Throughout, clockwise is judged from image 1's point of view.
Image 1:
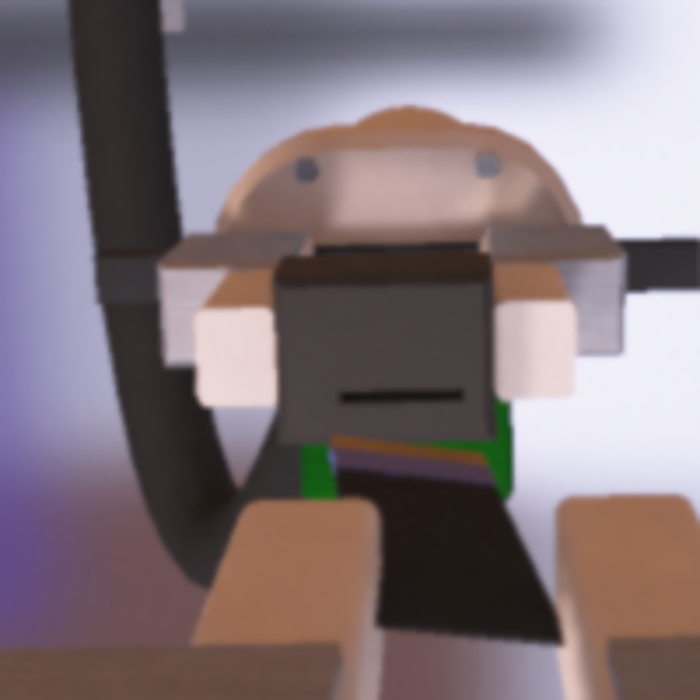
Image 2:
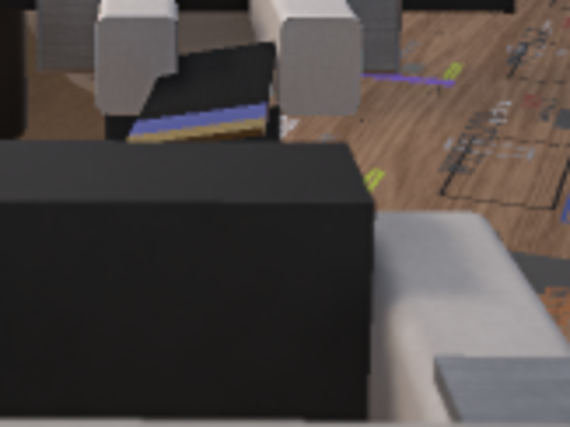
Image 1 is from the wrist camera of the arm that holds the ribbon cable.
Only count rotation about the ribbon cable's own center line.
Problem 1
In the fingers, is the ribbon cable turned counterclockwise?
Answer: no
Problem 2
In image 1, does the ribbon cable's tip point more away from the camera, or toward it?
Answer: away
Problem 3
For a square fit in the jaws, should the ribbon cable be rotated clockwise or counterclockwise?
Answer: counterclockwise
